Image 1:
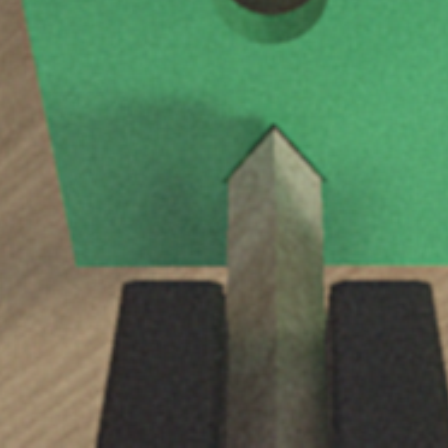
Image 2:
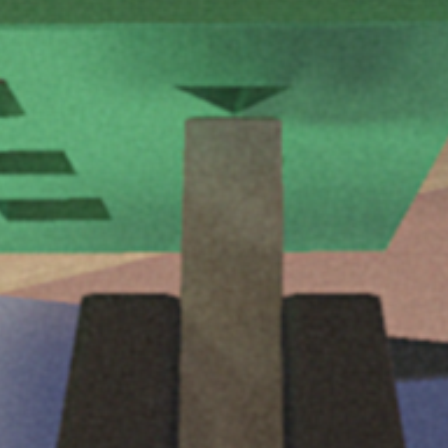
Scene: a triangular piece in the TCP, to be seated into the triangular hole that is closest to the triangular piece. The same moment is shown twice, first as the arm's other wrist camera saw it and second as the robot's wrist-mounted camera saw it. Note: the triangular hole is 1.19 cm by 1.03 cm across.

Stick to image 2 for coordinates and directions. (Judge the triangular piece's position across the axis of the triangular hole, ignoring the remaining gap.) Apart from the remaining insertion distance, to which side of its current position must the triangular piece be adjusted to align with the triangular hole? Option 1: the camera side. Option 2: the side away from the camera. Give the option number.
1
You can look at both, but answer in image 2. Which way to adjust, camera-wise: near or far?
Near.
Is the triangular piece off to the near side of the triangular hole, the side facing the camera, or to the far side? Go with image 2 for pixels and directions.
far
